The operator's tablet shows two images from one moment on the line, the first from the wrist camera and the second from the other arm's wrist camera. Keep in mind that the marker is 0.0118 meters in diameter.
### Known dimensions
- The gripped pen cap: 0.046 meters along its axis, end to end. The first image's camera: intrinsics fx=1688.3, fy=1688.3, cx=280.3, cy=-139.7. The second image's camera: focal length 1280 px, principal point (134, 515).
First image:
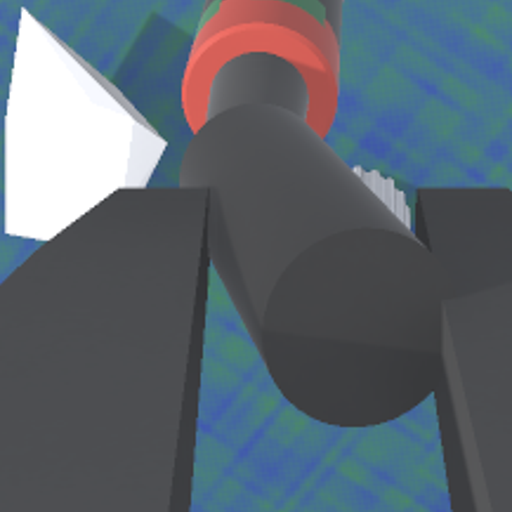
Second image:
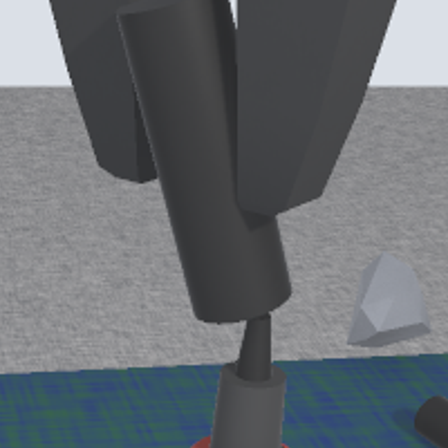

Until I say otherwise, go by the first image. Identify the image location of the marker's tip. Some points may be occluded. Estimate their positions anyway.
(243, 192)

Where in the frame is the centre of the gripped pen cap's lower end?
(253, 177)

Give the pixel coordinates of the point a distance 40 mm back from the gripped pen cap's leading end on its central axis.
(344, 303)

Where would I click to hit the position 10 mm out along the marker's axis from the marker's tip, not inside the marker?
(236, 238)

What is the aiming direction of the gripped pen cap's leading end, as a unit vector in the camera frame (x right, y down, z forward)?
[-0.20, -0.07, 0.98]

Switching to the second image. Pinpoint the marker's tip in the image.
(259, 315)

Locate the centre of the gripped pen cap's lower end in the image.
(242, 303)

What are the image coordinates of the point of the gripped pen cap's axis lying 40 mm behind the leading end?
(180, 38)

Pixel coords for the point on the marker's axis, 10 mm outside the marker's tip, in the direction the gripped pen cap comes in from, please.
(266, 253)

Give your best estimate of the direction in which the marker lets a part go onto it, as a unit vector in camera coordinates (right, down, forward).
[-0.05, 0.85, 0.52]

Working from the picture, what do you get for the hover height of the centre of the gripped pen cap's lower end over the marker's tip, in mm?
2.5 mm

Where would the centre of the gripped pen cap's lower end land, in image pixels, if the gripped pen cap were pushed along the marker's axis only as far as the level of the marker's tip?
(241, 317)

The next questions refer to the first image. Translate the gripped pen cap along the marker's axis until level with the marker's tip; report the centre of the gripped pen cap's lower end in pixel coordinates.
(255, 166)

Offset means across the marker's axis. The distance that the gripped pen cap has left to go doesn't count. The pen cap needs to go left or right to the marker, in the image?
Left

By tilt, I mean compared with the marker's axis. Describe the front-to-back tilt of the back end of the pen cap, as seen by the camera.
Leaning toward the camera

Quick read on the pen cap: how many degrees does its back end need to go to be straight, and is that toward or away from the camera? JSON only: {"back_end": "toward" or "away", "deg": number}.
{"back_end": "away", "deg": 13}

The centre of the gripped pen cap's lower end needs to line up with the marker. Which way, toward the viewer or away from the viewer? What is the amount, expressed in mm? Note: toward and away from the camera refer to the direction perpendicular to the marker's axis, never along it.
Away, 3.2 mm

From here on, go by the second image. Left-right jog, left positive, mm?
-2.8 mm

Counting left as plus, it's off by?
2.8 mm
